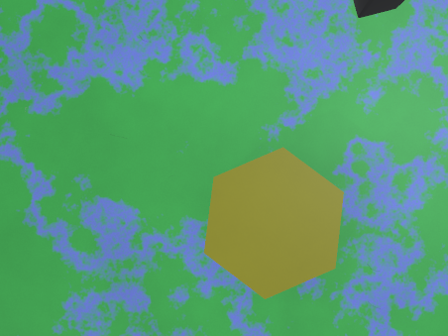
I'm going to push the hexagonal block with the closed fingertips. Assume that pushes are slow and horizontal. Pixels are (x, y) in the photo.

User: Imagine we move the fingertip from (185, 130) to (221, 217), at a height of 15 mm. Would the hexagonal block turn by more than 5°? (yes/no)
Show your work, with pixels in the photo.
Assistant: In the photo, it goes mostly down.
The center of mass is at (275, 220).
The push's line passes left of the center of mass.
Pushing down, left of the center of mass, turns it counterclockwise.
Answer: yes
